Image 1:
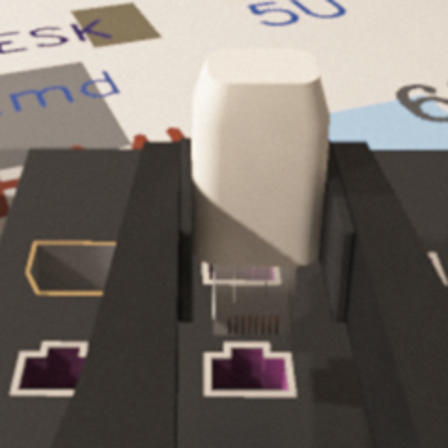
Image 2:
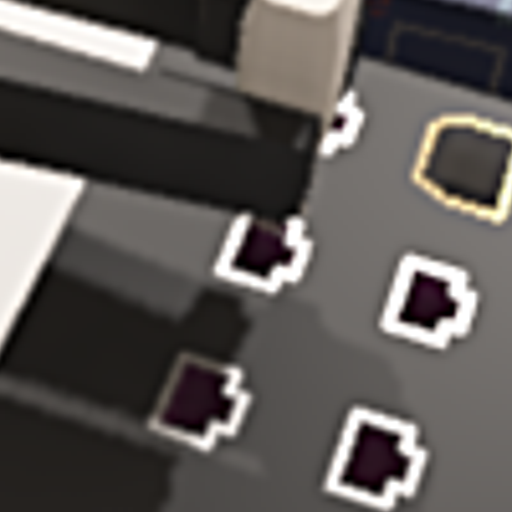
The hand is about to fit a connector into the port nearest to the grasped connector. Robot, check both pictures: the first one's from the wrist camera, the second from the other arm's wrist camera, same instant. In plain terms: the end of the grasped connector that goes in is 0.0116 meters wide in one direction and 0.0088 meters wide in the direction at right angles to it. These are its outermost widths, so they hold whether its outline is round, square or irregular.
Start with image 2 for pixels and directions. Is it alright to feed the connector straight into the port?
Yes. It's lined up and straight, so guide it straight in.
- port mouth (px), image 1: (248, 374)
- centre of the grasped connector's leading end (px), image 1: (251, 320)
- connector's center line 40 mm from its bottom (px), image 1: (260, 87)
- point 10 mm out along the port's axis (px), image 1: (250, 325)
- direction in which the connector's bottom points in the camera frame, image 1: [0.00, 0.90, 0.44]
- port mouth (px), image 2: (259, 248)
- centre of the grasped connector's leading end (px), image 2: (269, 199)
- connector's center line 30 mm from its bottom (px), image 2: (295, 47)
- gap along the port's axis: 11 mm
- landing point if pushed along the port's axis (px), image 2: (260, 248)
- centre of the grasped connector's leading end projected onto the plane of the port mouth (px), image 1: (249, 373)

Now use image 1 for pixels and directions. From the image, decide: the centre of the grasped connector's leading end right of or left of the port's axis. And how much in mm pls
0 mm
